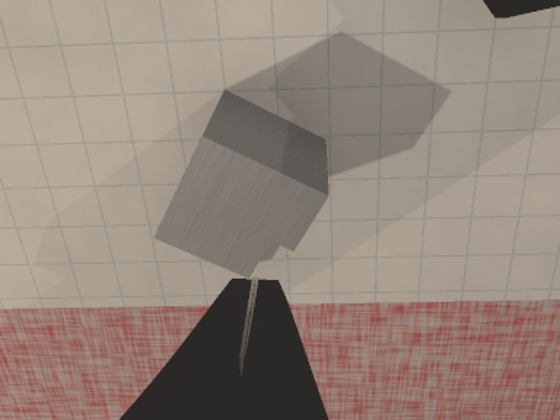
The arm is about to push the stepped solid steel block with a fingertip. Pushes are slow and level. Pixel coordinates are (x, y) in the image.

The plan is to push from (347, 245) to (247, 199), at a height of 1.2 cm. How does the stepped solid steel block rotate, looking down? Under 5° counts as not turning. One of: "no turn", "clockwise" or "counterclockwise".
clockwise
